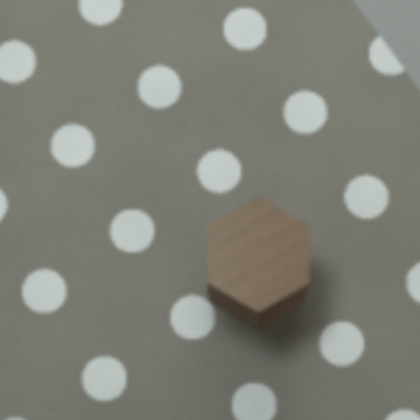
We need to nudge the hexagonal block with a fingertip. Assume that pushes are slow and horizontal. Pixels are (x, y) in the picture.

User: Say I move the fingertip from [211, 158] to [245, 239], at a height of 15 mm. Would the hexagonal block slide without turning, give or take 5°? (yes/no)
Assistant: yes
